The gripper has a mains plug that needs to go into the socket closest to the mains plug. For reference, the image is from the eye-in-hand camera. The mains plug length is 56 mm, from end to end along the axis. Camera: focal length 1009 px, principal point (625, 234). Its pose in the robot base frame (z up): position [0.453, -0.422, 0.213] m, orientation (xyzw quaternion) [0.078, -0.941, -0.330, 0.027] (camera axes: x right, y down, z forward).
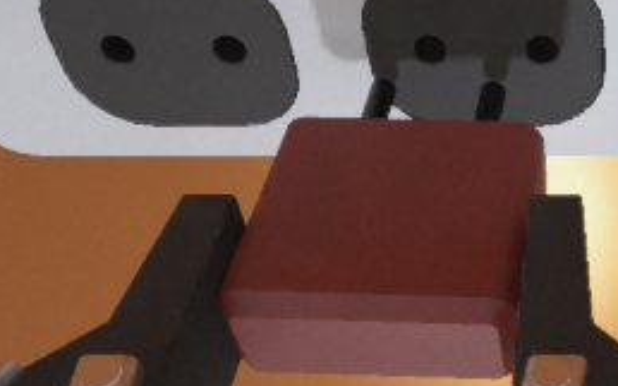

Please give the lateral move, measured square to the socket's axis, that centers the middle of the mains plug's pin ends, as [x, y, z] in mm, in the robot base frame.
[-7.4, -7.4, 0.6]
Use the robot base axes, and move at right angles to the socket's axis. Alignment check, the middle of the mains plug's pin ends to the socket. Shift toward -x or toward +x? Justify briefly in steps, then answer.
Move to the right ≈ 6.5 mm, along [-0.99, 0.10, -0.03]
Move away from the viewer ≈ -8.2 mm, along [0.11, 0.99, -0.09]
x: 6.5 × -0.99 + -8.2 × 0.11 = -7.3 mm
Answer: -x
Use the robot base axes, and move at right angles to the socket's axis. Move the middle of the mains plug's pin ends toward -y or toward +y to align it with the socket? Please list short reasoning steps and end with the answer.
Move to the right ≈ 6.5 mm, along [-0.99, 0.10, -0.03]
Move away from the viewer ≈ -8.2 mm, along [0.11, 0.99, -0.09]
y: 6.5 × 0.1 + -8.2 × 0.99 = -7.5 mm
Answer: -y
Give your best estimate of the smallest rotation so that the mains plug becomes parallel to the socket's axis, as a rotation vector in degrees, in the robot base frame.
[3, -2, 0]
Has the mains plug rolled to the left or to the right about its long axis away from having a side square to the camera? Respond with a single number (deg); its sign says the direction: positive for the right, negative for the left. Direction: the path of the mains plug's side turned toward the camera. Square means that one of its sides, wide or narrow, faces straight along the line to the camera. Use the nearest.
-19
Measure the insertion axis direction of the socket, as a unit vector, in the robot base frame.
[0.02, -0.10, -1.00]
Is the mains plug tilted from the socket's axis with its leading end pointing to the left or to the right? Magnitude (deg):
right, 2°
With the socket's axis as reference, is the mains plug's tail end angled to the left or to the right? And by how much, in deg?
left, 2°
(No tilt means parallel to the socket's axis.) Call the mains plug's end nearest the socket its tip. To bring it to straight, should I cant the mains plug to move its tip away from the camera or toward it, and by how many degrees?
Tip away from the camera, 3°
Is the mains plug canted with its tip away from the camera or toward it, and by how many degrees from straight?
Tip toward the camera, 3°
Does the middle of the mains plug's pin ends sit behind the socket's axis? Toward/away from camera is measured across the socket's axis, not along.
yes
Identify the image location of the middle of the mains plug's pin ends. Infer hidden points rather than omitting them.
(439, 88)
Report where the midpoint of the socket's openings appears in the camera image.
(486, 51)
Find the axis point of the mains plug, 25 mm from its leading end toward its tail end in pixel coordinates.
(412, 189)
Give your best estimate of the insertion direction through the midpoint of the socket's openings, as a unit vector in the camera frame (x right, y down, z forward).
[0.00, -0.70, 0.72]
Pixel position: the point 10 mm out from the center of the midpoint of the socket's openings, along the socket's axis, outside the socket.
(479, 85)
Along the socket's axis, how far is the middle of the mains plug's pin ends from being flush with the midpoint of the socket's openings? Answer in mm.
2.2 mm
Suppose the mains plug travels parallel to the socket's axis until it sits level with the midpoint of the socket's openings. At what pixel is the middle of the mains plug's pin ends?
(440, 80)
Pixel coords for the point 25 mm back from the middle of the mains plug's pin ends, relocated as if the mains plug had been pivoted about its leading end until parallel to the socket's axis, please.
(417, 184)
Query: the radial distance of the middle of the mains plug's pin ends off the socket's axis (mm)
10.5 mm
